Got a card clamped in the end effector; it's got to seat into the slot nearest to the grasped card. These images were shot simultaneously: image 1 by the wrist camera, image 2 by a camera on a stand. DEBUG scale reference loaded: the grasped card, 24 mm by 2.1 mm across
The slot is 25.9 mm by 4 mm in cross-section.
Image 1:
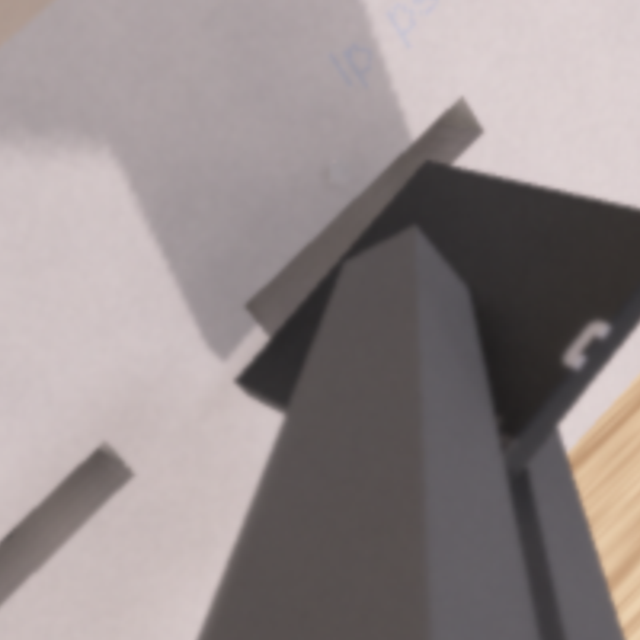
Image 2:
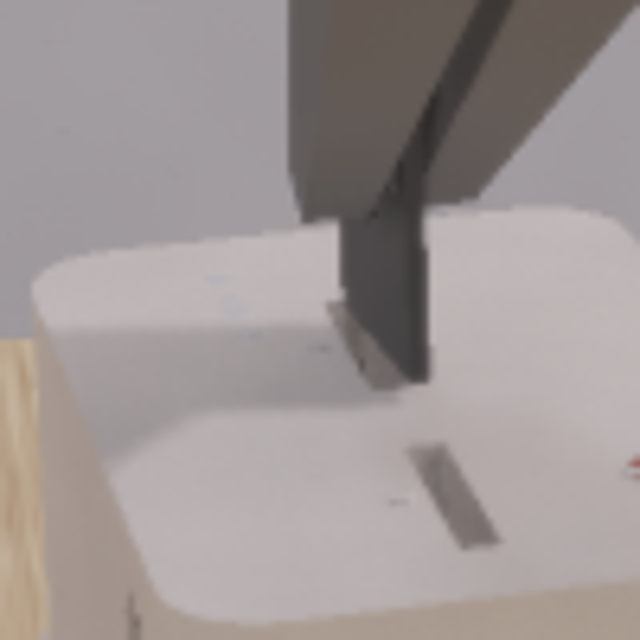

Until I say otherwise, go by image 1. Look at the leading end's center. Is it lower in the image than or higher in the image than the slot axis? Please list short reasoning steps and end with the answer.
Leading end at (338, 275), slot at (368, 215)
Gap along the axis ≈ 2.1 mm
Pushed straight in, it lands at (325, 271)
Its miss has a component of 66.1 px toward the bottom of the picture
Scale that way ≈ 12.27 px/mm
Offset = 66.1 / 12.27 = 5.4 mm
So: Lower
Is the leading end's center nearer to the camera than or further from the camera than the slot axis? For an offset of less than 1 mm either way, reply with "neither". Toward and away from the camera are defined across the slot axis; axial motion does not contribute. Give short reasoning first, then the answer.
Image 1: leading end at (338, 275), slot at (368, 215)
Image 2: leading end at (385, 343), slot at (366, 344)
Let g be the gap along the axis, d the offset away from image 1's camera, and s the offset downward in image 1
s ≈ 5.4 mm
In image 1 it looks -1.0 mm out along the axis: 0.54 g + 0.84 d - 0.03 s = -1.0
In image 2 it looks 0.0 mm out along the axis: 0.94 g + 0.24 d - 0.26 s = 0.0
Solving: g = 2.1 mm, d = -2.3 mm
So: Nearer
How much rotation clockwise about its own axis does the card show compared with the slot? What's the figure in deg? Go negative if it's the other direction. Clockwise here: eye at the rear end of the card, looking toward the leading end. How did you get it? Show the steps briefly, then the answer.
Across its leading end, its midline runs from (240, 388) to (431, 167)
Matched to the slot, that would run from (232, 379) to (438, 177)
So it's rolled about 5° anticlockwise
So: -5
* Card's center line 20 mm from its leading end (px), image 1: (483, 328)
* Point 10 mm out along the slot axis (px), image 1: (436, 235)
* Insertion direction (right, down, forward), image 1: [-0.56, -0.22, 0.80]
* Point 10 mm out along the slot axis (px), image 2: (362, 248)
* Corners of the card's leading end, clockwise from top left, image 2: (341, 305), (361, 302), (431, 382), (410, 385)
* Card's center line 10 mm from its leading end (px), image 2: (382, 246)
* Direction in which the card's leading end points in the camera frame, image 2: [0.01, 0.97, 0.25]
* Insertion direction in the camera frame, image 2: [0.01, 0.97, 0.25]
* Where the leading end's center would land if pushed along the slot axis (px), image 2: (386, 363)
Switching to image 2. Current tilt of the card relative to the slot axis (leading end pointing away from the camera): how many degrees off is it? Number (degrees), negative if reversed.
0
